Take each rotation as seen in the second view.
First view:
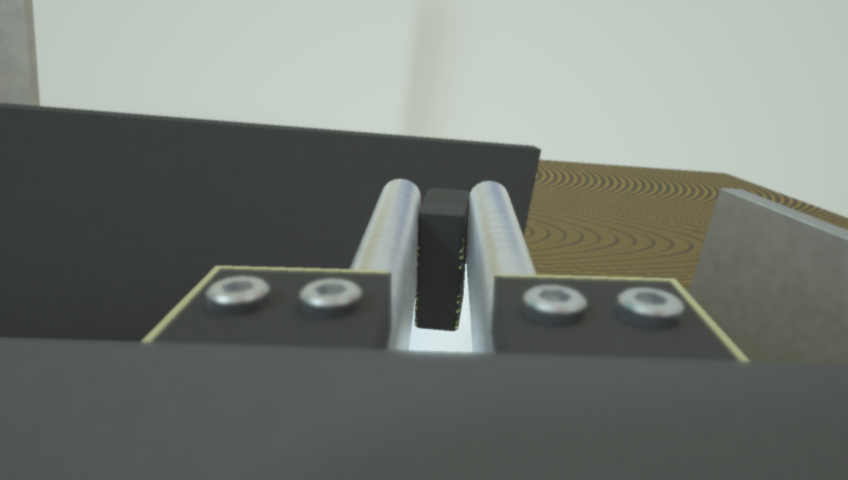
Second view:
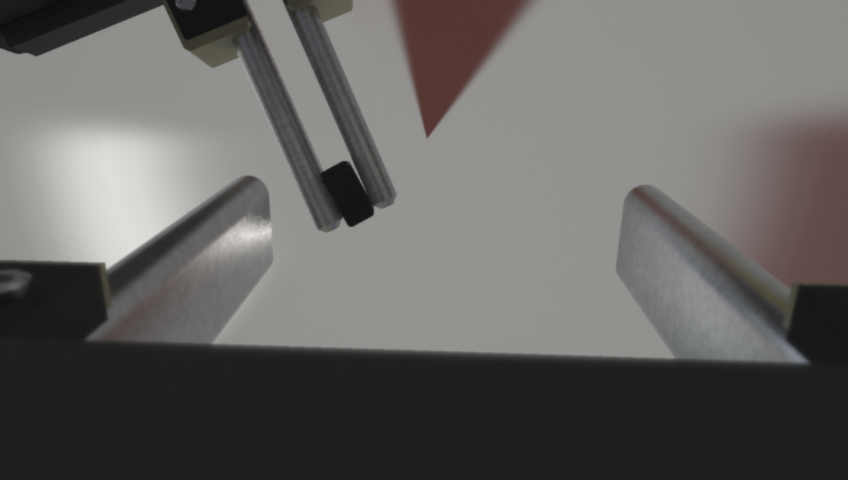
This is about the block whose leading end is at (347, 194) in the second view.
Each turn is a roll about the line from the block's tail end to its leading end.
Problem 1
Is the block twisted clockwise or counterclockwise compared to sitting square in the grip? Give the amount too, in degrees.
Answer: counterclockwise, 5 deg

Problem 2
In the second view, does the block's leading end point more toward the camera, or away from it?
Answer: toward

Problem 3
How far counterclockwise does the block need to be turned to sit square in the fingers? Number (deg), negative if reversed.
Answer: -5
